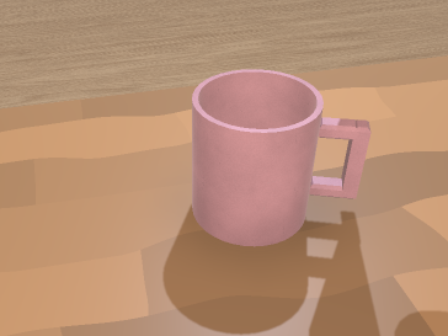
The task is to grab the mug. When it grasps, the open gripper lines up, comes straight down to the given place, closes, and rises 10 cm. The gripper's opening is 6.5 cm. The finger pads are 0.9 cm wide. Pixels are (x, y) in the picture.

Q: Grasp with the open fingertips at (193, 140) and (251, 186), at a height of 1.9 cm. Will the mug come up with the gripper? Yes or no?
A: Yes
